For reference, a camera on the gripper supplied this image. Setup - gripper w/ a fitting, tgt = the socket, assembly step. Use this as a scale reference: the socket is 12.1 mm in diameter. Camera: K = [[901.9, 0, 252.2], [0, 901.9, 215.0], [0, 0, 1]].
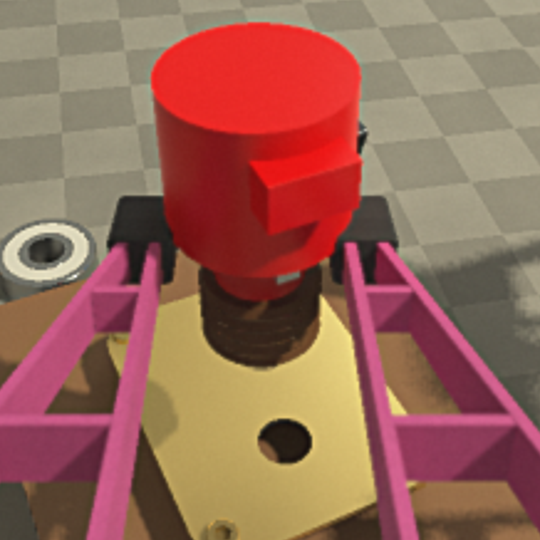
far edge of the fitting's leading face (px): [262, 341]
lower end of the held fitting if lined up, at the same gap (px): [288, 355]
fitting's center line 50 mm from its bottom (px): [257, 153]
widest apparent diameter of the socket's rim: 55 px
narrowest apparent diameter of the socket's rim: 46 px
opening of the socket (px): [284, 440]
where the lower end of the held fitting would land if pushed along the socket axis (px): [260, 441]
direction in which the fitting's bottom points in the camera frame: [0.02, 0.76, 0.65]
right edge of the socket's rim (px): [312, 442]

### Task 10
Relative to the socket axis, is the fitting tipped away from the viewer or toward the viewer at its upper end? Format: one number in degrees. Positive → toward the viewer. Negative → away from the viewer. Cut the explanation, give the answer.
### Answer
0

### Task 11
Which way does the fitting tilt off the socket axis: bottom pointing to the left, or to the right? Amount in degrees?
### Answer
right, 1 degree
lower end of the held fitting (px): [261, 356]
